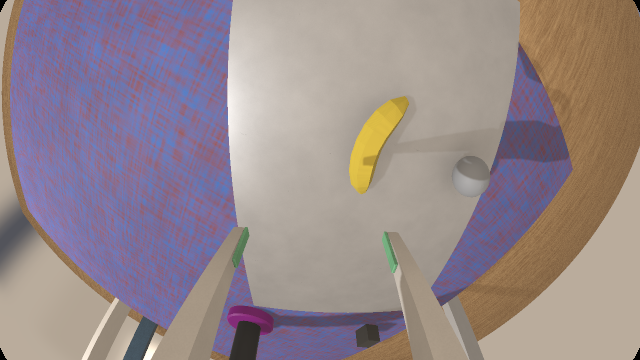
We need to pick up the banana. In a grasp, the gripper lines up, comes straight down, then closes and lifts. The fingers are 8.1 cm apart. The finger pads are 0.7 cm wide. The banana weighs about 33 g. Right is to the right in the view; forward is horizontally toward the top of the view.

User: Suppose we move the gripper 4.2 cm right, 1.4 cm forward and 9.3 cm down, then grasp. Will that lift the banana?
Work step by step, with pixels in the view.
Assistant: Open fingertips: [319, 154] and [403, 158]
Their height above the table: 0.8 cm
Way in: clear.
The fingers overlap it by 1.5 cm from their tips.
Width at the pads: 2.6 cm
Once gripped, the pads press on it about 5° from head-on.
Weight: about 33 g
Center of mass: [373, 145], 1.4 cm horizontally from the middle of where it's gripped
The pads can hold that.
Answer: Yes.

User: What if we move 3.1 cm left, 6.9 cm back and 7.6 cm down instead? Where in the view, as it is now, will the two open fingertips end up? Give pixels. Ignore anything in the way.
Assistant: [251, 233] and [326, 237]

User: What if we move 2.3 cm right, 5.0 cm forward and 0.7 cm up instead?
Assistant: [276, 157] and [442, 165]

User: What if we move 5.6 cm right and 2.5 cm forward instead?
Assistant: [344, 196] and [470, 198]

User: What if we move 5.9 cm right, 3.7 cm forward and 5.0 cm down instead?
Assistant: [343, 144] and [444, 151]

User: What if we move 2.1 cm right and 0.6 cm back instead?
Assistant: [283, 240] and [411, 241]

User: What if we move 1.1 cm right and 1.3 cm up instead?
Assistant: [262, 247] and [406, 249]

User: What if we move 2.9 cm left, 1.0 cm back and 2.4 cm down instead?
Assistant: [222, 219] and [332, 225]

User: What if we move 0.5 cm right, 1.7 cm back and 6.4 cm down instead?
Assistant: [276, 199] and [368, 202]
